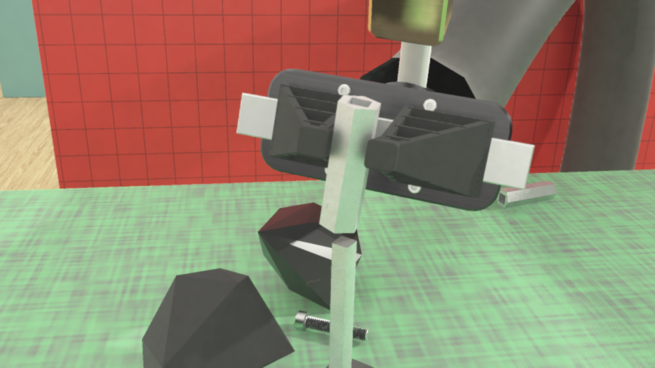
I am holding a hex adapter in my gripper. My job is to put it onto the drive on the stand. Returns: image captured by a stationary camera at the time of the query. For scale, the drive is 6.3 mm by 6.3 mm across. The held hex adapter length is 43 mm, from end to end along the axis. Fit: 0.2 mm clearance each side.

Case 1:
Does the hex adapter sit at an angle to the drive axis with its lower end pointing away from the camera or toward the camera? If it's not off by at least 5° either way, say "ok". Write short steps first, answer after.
If it were straight, the hex adapter would be seen about 64° from end-on
It's seen about 61° from end-on
Its tail end leans 64 - 61 = 3° toward the camera, so its lower end points away from the camera
Answer: ok
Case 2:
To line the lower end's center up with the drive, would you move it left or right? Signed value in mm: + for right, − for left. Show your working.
Lower end at x=339, y=224, drive at x=344, y=241
Gap along the axis ≈ 6.4 mm
Pushed straight on, it lands at x=338, y=241
Its miss has a component of 5.8 px left
Scale that way ≈ 2.95 px/mm
Offset = 5.8 / 2.95 = 2.0 mm
Answer: 2.0
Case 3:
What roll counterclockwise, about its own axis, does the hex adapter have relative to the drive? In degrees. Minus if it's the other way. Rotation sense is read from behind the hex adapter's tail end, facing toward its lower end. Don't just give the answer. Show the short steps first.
Across its lower end, its midline runs from x=321, y=220 to x=356, y=228
Matched to the drive, that would run from x=324, y=217 to x=354, y=231
So it's rolled about 18° counterclockwise
Answer: 18
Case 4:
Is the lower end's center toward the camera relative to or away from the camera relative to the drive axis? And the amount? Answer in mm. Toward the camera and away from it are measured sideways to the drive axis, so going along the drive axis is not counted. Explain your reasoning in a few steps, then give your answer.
Lower end at x=339, y=224, drive at x=344, y=241
Gap along the axis ≈ 6.4 mm
Pushed straight on, it lands at x=338, y=241
Its miss has a component of 0.4 px away from the camera
Scale that way ≈ 1.38 px/mm
Offset = 0.4 / 1.38 = 0.3 mm
Answer: Away, 0.3 mm
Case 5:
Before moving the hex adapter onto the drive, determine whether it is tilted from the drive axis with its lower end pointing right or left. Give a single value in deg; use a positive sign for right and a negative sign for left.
-7
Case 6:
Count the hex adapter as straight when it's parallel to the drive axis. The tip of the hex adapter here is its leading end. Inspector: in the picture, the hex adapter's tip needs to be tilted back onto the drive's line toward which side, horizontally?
Right
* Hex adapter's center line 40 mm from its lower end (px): x=358, y=112
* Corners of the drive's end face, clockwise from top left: x=331, y=242, x=341, y=235, x=357, y=240, x=347, y=248
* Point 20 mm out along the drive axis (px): x=346, y=187
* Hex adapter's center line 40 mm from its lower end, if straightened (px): x=342, y=109
